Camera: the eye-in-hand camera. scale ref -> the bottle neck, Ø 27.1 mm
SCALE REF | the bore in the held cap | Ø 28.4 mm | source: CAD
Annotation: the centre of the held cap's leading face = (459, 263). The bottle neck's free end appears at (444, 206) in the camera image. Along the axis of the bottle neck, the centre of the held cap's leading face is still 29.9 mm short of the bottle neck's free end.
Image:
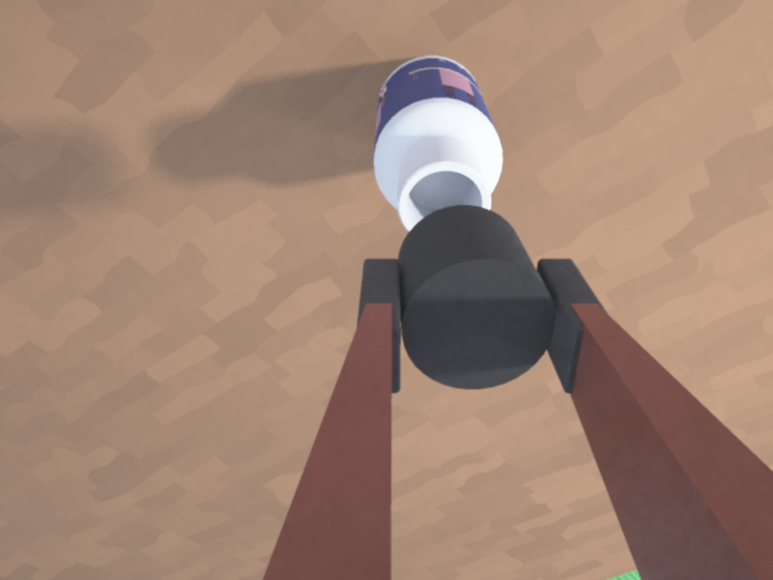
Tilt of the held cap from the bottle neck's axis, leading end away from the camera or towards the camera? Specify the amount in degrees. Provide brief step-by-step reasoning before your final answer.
Leading end at (459, 263)
20 mm back along its center line: (471, 304)
If it were straight, that would be at (468, 314)
The difference has a component of 9.0 px towards the camera
At about 3.57 px/mm, that's 9.0 / 3.57 = 2.5 mm
Its back end leans asin(2.5 / 20) = 7° that way, so its leading end points away from the camera
So: away, 7 degrees
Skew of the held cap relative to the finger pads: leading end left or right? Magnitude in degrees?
left, 1 degree
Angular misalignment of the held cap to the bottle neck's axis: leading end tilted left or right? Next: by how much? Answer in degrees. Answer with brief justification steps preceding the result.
Leading end at (459, 263)
20 mm back along its center line: (471, 304)
If it were straight, that would be at (468, 314)
The difference has a component of 4.5 px right
At about 4.63 px/mm, that's 4.5 / 4.63 = 1.0 mm
Its back end leans asin(1.0 / 20) = 3° that way, so its leading end points left
So: left, 3 degrees
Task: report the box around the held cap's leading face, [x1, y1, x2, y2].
[397, 204, 522, 317]
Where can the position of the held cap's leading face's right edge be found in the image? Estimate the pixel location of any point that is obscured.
(522, 252)
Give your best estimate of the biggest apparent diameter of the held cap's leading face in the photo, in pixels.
126 px
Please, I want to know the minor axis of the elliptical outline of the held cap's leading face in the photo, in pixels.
111 px
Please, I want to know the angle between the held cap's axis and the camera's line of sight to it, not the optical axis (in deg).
27 degrees
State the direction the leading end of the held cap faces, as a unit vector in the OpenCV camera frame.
[-0.02, -0.48, 0.88]
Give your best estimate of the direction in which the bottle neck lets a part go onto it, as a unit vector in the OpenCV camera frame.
[0.00, -0.59, 0.80]
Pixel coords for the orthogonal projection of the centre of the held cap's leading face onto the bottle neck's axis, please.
(453, 263)
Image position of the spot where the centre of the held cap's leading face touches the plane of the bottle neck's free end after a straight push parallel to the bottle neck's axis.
(450, 206)
